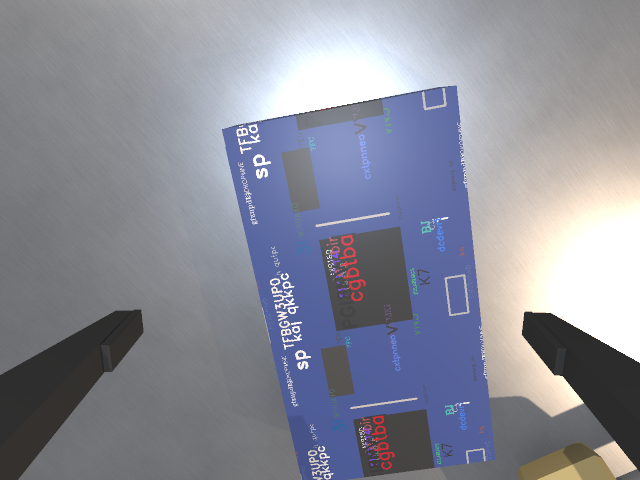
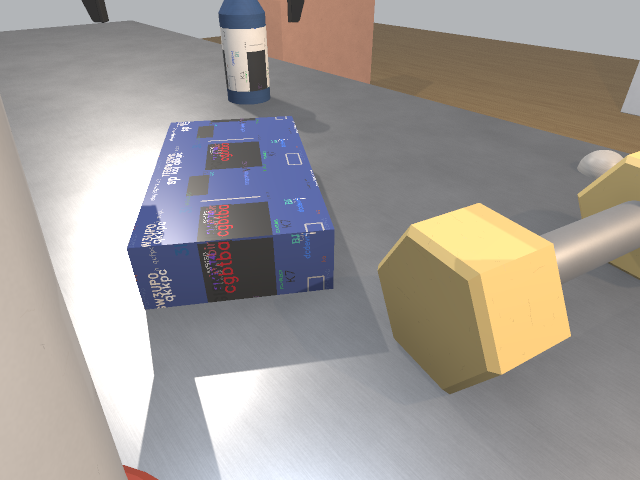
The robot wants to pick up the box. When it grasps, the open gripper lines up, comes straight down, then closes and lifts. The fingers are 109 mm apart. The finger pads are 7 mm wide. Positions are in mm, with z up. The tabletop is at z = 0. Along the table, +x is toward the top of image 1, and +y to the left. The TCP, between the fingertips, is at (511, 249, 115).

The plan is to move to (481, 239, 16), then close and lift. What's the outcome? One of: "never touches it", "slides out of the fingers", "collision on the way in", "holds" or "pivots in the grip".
collision on the way in

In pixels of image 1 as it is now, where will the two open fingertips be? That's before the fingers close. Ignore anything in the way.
(240, 291) and (462, 292)

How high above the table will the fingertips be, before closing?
16 mm
